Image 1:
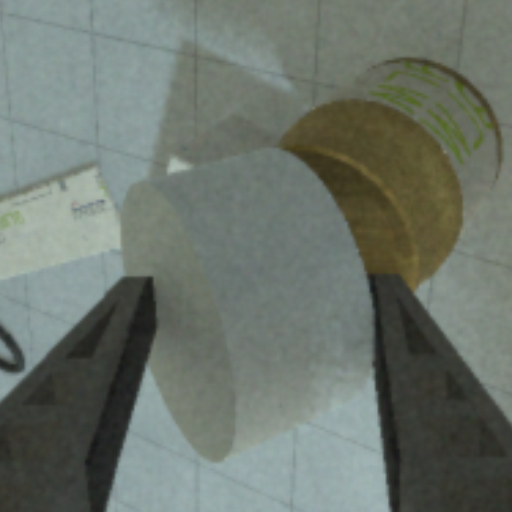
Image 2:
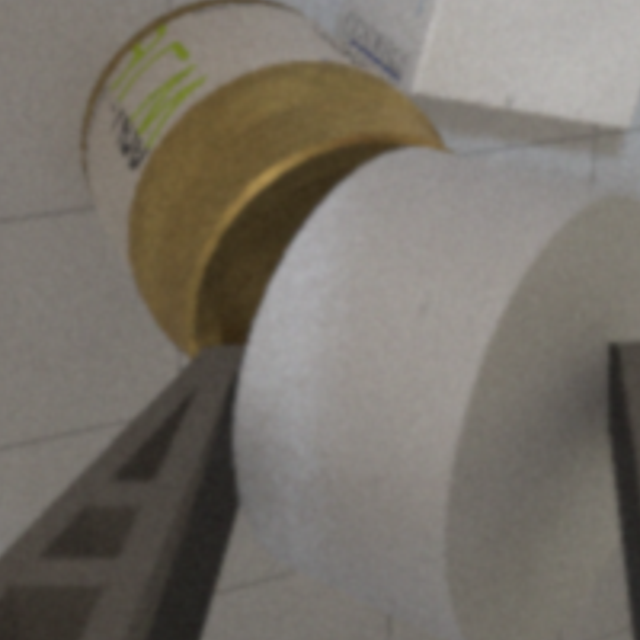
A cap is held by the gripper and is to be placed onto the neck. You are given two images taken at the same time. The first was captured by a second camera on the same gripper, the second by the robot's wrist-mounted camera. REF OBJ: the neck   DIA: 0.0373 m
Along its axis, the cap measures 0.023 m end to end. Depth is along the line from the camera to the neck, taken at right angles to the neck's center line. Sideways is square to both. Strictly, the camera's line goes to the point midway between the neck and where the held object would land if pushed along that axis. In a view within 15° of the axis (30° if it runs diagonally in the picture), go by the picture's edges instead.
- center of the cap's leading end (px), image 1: x=299, y=273
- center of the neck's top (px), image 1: x=318, y=243
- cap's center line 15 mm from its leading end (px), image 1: x=217, y=302
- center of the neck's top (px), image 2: x=357, y=295
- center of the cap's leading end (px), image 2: x=379, y=354
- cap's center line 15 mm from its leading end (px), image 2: x=504, y=397
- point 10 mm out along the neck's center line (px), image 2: x=392, y=338
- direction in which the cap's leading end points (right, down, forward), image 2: [-0.85, -0.15, 0.51]
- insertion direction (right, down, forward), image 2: [-0.45, -0.28, 0.85]
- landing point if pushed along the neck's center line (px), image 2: x=341, y=305
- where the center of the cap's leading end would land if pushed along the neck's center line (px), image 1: x=327, y=242
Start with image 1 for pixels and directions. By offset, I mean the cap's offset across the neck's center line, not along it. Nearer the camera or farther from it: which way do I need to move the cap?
Farther from it.
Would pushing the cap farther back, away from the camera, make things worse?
No
